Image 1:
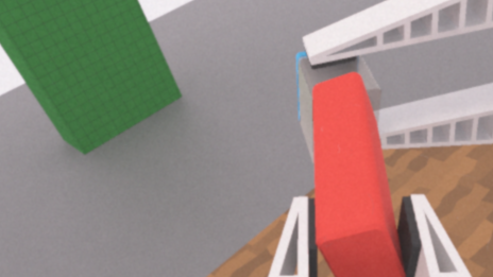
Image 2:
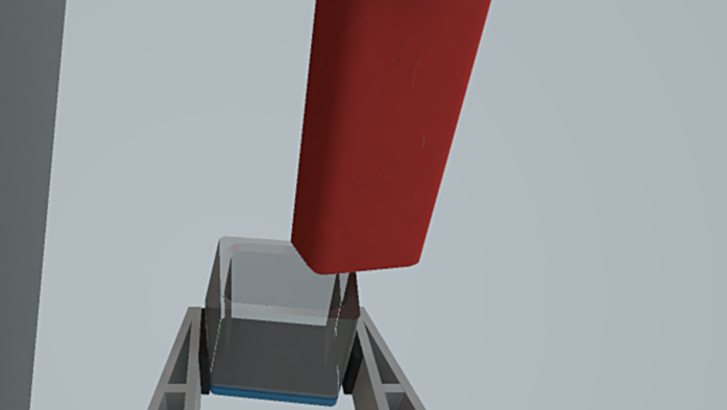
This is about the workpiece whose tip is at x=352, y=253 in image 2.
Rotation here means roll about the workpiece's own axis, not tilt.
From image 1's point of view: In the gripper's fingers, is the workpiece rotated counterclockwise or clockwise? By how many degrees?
counterclockwise, 20 degrees
